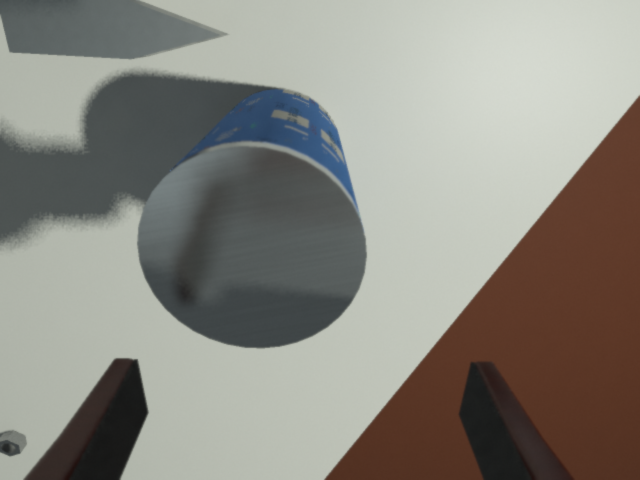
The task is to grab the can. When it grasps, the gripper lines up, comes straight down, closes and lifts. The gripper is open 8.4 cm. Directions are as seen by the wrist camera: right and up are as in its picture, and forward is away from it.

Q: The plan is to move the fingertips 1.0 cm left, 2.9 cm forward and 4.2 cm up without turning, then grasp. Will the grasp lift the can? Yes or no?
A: Yes

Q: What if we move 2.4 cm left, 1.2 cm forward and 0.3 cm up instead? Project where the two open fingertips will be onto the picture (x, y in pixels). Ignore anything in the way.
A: [77, 361] and [368, 363]
